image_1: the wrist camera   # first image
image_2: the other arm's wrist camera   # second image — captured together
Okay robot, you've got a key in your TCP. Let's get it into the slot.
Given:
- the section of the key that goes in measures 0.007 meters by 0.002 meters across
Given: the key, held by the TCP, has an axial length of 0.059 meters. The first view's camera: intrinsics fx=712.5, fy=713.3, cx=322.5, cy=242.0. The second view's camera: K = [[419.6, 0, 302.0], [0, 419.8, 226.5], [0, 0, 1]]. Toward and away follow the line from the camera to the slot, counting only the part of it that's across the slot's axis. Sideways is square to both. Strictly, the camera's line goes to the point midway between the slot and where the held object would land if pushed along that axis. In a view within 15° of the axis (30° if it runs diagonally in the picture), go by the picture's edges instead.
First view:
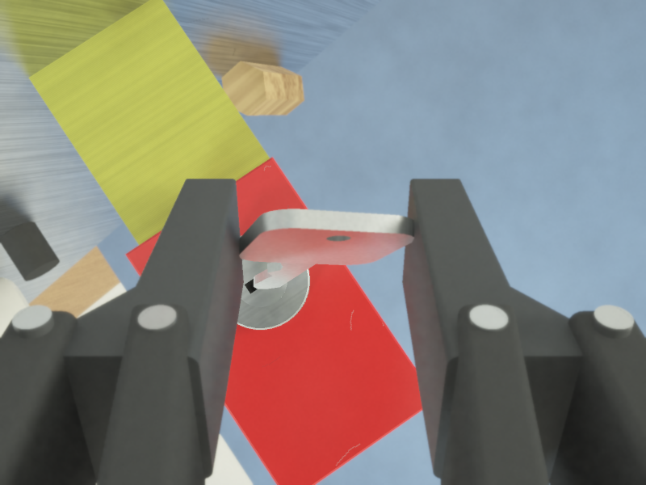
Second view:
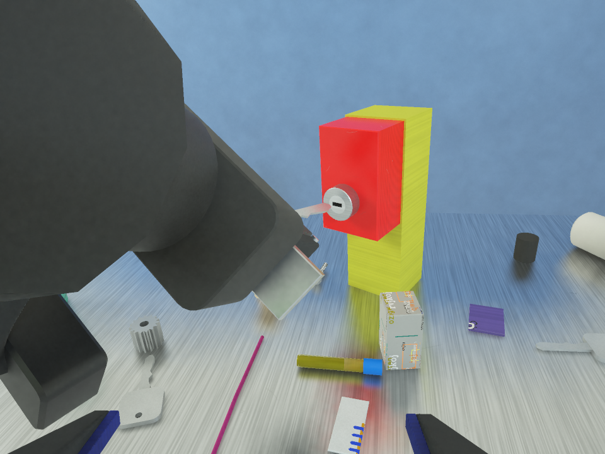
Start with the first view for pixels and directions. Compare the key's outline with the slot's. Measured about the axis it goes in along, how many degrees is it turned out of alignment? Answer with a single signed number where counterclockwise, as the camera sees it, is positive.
-34 degrees
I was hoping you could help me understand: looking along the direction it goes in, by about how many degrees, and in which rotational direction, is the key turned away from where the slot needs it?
34° clockwise
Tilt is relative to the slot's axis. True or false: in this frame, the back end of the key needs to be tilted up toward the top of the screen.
False
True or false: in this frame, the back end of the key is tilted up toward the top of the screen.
True
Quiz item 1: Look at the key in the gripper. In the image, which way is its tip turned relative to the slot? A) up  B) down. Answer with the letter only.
B
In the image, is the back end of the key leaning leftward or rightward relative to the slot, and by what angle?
Rightward, 17°
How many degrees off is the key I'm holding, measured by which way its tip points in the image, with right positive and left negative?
-17°
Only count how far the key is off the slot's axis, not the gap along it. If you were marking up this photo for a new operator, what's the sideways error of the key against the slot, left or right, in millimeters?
Right, 0.8 mm
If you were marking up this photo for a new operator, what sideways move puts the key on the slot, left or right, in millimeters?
Left, 0.8 mm
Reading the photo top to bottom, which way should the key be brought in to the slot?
Toward the top
